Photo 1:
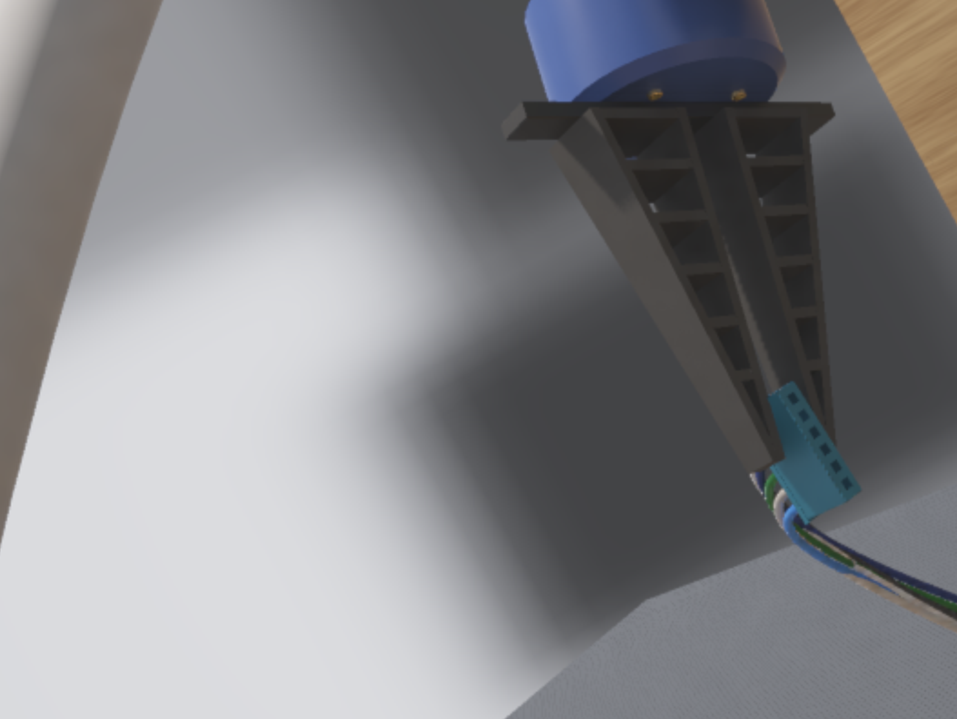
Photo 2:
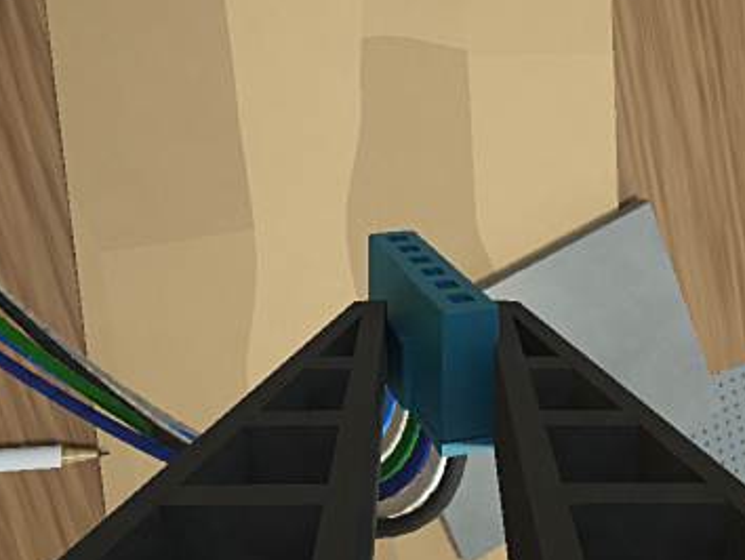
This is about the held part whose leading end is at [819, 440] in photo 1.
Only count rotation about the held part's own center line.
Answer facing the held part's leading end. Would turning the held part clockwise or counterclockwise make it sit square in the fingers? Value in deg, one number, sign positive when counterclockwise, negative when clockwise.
-18.4

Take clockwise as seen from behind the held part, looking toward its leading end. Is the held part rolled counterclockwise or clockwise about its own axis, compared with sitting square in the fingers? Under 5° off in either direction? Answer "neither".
Clockwise
